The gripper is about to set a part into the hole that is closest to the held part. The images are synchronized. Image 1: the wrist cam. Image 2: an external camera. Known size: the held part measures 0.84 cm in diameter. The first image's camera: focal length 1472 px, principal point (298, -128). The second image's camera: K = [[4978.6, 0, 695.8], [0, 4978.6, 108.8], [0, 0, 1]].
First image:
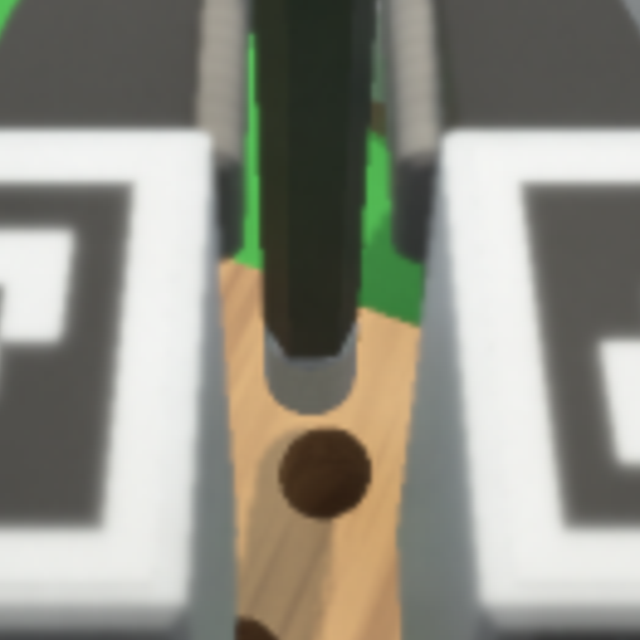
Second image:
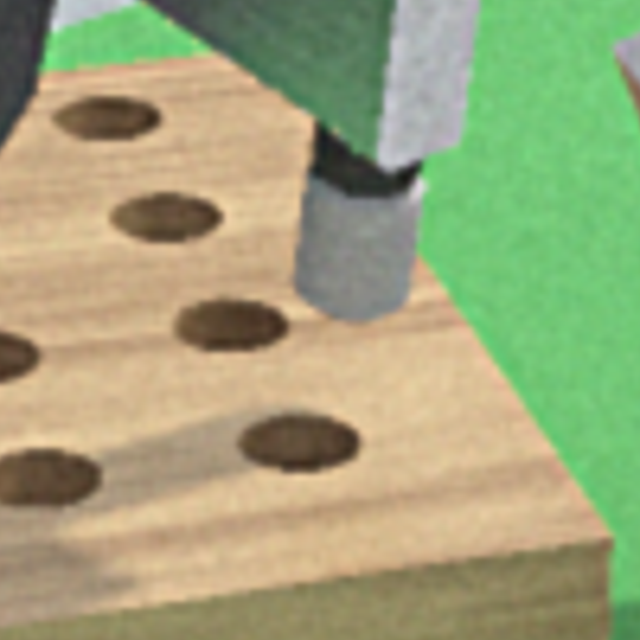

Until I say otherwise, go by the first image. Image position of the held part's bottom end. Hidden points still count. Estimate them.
(310, 376)
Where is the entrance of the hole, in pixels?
(325, 472)
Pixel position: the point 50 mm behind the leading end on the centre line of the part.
(314, 33)
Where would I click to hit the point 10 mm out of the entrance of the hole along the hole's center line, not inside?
(310, 425)
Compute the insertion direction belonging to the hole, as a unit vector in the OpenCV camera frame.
[0.15, 0.71, 0.69]
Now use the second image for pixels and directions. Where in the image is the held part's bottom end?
(350, 297)
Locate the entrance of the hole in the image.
(300, 442)
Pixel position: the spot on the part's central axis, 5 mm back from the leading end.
(357, 238)
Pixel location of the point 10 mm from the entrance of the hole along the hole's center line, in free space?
(301, 316)
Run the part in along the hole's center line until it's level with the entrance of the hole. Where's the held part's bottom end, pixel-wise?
(348, 422)
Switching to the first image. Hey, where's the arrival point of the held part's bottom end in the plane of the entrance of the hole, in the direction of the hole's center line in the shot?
(324, 425)
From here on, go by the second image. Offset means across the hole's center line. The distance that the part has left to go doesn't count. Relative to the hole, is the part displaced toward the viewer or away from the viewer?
Away from the viewer
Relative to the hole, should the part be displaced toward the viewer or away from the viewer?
Toward the viewer
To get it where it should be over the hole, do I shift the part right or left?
left
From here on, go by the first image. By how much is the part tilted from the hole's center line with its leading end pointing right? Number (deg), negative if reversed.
-8
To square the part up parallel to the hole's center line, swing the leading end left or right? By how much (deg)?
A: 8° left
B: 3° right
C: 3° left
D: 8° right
D
